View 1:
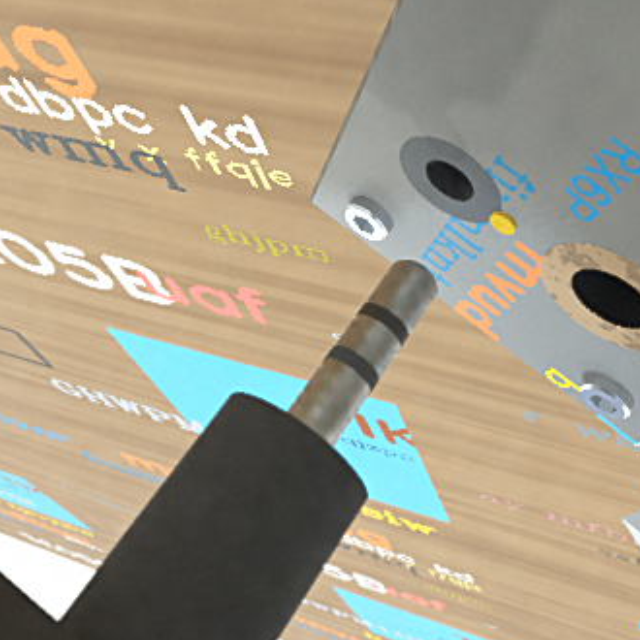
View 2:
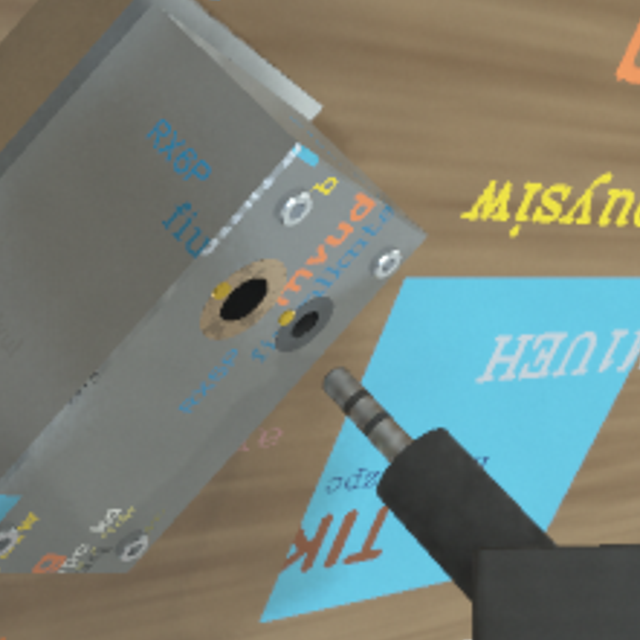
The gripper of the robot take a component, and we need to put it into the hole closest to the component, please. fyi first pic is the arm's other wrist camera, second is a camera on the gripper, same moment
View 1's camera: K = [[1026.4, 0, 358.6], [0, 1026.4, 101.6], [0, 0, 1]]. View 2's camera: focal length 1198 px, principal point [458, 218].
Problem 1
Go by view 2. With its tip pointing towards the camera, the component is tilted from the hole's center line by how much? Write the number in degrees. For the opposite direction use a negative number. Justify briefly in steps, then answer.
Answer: Tip at [331, 375]
20 mm back along its center line: [449, 503]
If it were straight, that would be at [449, 504]
The difference has a component of 0.6 px nearer to the camera
At about 2.78 px/mm, that's 0.6 / 2.78 = 0.2 mm
Its back end leans asin(0.2 / 20) = 1° that way, so its tip points further from the camera
Final answer: -1
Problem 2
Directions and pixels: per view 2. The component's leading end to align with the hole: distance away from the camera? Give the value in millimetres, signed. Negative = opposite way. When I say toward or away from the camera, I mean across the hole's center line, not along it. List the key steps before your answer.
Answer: View 2: tip at [331, 375], hole at [304, 324]
View 1: tip at [419, 272], hole at [449, 180]
Let g be the gap along the axis, d the offset away from view 2's camera, and s the offset to the right in view 2
s ≈ -1.7 mm
In view 2 it looks 6.2 mm out along the axis: 0.89 g + 0.46 d = 6.2
In view 1 it looks 2.0 mm across the axis (right is positive): -0.98 d - 0.2 s = 2.0
Solving: g = 7.8 mm, d = -1.7 mm
Final answer: +1.7
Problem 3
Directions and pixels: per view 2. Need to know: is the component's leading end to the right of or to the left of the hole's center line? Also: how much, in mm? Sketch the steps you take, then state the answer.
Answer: Tip at [331, 375], hole at [304, 324]
Gap along the axis ≈ 7.9 mm
Pushed straight in, it lands at [289, 329]
Its miss has a component of 14.6 px to the left
Scale that way ≈ 8.8 px/mm
Offset = 14.6 / 8.8 = 1.7 mm
Final answer: Left, 1.7 mm
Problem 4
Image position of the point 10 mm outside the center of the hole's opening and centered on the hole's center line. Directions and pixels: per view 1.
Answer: [373, 283]
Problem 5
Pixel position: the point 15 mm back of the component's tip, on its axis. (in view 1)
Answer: [287, 462]
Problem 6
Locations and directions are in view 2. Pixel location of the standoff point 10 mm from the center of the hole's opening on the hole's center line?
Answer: [358, 382]
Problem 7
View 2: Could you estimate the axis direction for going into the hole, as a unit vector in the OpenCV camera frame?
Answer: [-0.66, -0.61, 0.43]
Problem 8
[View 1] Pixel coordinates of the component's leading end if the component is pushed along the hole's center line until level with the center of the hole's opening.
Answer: [478, 190]
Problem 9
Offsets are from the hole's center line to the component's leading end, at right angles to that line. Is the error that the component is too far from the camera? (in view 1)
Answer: No
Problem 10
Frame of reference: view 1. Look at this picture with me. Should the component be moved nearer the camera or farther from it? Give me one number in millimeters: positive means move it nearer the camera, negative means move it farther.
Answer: -1.2 mm
